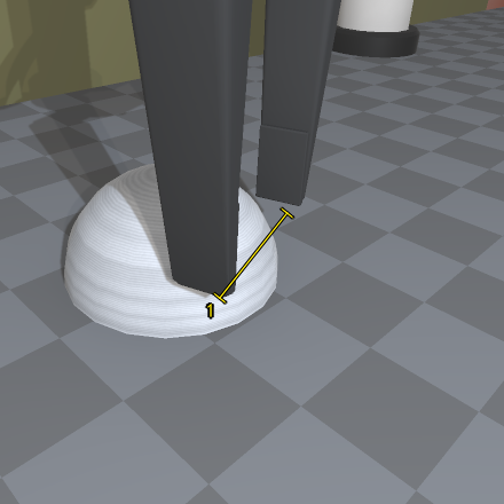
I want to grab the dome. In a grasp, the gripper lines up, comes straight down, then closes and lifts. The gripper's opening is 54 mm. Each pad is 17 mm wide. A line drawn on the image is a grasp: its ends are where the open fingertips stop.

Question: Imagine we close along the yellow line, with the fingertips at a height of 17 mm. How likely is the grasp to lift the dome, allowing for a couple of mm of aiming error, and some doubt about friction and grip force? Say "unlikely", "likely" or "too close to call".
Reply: unlikely
